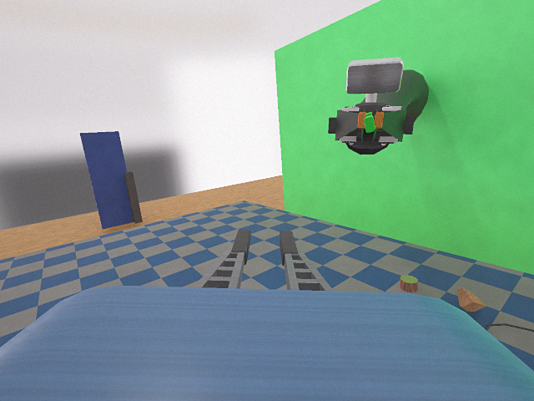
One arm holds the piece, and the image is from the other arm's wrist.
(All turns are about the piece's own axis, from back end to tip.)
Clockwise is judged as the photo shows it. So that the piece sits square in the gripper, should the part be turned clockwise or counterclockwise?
clockwise
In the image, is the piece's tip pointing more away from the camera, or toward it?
toward
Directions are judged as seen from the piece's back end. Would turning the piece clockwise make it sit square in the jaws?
no
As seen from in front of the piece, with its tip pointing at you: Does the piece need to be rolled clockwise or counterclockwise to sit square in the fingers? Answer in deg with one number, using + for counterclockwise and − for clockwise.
-16
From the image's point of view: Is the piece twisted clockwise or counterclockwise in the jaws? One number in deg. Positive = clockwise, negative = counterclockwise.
-16
